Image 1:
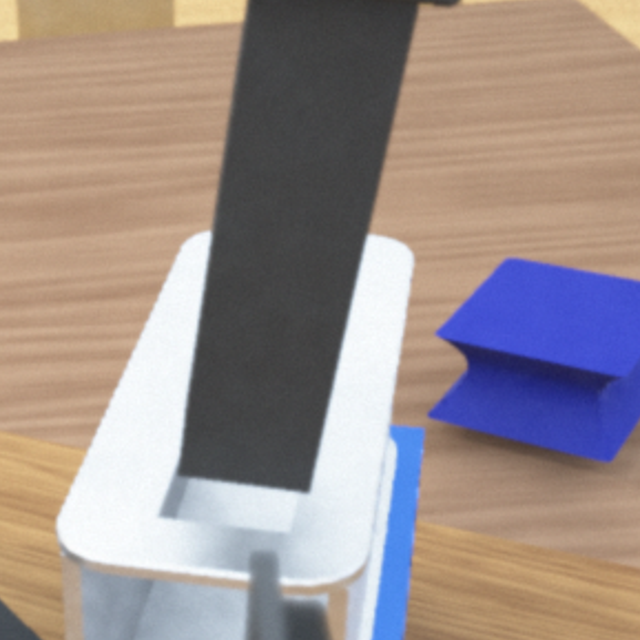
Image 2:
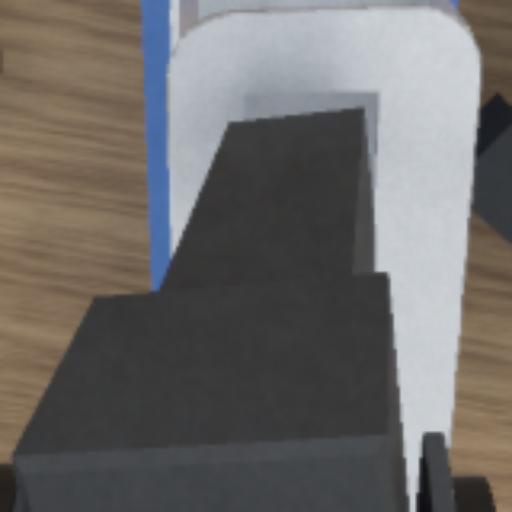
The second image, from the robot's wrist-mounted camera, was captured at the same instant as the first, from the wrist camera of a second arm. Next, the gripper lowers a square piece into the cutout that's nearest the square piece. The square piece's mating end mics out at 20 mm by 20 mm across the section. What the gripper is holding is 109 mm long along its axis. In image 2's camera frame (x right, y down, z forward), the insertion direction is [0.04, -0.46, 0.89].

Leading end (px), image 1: [245, 447]
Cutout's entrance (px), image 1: [232, 489]
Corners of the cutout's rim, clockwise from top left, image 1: [180, 449], [305, 461], [289, 532], [156, 518]
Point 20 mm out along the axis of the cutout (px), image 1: [234, 379]
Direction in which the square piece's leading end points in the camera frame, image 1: [-0.03, 0.80, 0.60]
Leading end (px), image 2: [303, 179]
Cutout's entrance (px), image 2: [310, 156]
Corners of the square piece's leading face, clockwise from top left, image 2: [228, 122], [364, 106], [376, 236], [245, 248]
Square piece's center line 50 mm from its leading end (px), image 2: [277, 310]
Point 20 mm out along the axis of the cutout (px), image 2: [322, 203]
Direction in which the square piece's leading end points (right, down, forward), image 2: [0.18, -0.42, 0.89]
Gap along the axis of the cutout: 7 mm
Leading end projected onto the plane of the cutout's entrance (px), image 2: [299, 163]
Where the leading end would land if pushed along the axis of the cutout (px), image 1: [244, 487]
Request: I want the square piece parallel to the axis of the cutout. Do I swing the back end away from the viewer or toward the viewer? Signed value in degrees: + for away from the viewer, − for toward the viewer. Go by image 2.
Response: 4
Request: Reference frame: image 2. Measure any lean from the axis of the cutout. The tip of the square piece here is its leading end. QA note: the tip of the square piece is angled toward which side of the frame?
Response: Right
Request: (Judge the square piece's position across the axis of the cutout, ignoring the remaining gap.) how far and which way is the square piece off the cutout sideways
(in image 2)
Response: 2 mm left
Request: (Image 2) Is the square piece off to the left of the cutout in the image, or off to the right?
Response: It's off to the left.
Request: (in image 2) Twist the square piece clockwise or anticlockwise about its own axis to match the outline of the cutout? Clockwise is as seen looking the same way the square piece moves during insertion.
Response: Clockwise
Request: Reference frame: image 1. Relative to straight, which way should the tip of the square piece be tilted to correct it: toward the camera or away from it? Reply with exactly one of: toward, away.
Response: toward
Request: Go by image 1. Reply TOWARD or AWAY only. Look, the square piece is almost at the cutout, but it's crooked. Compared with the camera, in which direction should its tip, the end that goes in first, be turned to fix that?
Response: TOWARD
